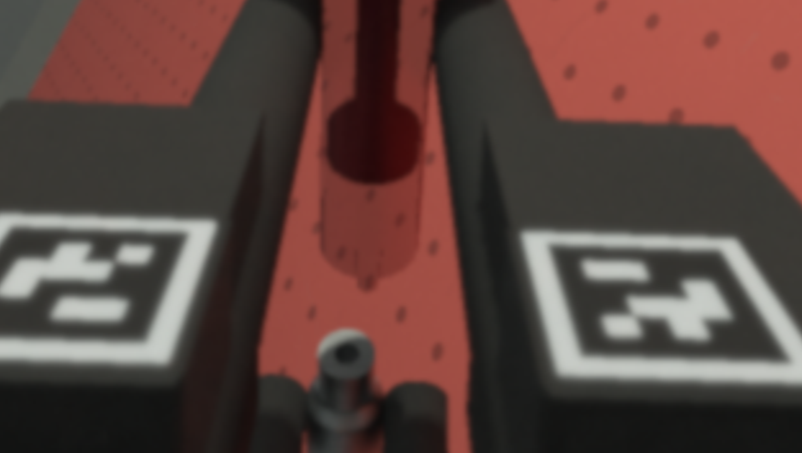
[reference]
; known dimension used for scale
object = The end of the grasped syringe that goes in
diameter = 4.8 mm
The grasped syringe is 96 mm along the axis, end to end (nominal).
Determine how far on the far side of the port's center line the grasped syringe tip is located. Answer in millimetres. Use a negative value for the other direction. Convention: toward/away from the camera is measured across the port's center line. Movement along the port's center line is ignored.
-0.8
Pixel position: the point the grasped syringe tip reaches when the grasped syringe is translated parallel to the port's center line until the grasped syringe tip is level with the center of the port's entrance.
x=364, y=357
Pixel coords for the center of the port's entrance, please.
x=346, y=353
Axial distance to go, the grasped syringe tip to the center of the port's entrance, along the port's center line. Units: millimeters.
19.8 mm
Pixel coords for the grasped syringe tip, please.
x=367, y=284
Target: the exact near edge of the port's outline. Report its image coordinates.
x=346, y=364
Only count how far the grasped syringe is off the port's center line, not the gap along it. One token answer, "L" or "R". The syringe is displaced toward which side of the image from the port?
R
